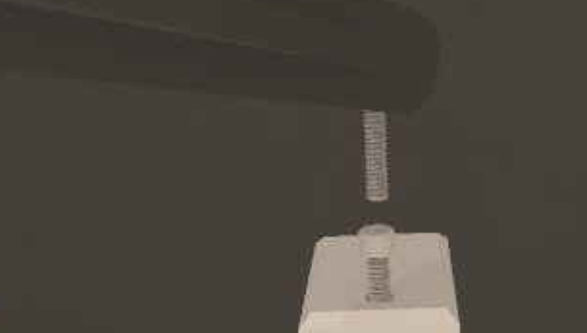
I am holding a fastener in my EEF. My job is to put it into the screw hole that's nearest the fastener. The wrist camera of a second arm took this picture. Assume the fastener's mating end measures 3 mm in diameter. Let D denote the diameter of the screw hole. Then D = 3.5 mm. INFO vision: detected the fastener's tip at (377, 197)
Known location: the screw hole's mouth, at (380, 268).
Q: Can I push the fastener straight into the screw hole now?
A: Yes. It's lined up and straight, so push it straight in.
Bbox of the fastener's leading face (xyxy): [366, 194, 387, 201]
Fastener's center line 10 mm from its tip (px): (375, 125)
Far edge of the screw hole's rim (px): (380, 264)
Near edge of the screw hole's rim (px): (380, 273)
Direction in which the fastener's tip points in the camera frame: [0.03, 0.91, 0.42]
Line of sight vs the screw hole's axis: 68°
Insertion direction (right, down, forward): [0.05, 0.91, 0.41]
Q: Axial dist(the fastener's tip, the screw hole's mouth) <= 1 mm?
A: No
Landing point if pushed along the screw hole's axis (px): (380, 269)
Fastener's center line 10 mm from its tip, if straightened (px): (373, 125)
